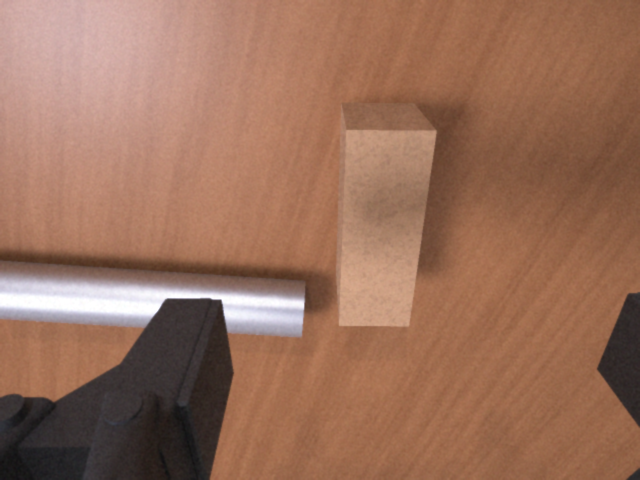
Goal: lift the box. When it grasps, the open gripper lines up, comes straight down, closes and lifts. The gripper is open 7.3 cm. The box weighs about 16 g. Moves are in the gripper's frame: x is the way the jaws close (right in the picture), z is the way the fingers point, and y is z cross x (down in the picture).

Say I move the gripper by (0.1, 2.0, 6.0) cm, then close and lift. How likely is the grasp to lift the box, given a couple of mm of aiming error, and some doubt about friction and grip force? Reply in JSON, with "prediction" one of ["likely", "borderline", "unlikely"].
{"prediction": "borderline"}

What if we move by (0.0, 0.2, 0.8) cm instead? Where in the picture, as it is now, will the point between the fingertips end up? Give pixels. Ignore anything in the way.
(410, 314)

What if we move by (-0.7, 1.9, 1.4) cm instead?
(369, 354)

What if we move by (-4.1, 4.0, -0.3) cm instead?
(227, 478)
